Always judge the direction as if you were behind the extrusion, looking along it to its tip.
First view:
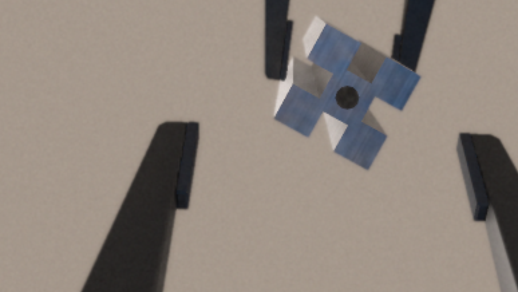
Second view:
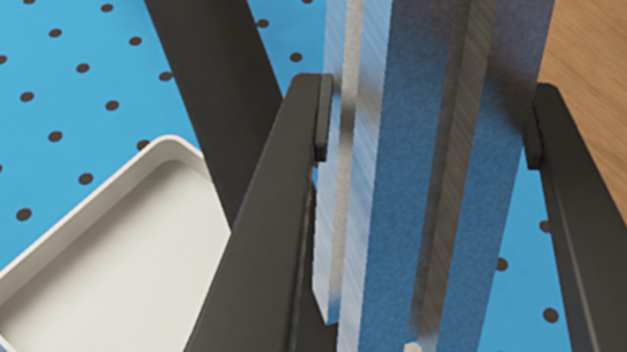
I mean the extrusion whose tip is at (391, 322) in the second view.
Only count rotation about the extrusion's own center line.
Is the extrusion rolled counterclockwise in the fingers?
Yes

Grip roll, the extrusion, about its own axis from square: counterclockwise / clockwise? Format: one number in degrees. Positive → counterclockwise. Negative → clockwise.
21

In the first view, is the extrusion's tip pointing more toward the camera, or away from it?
Toward
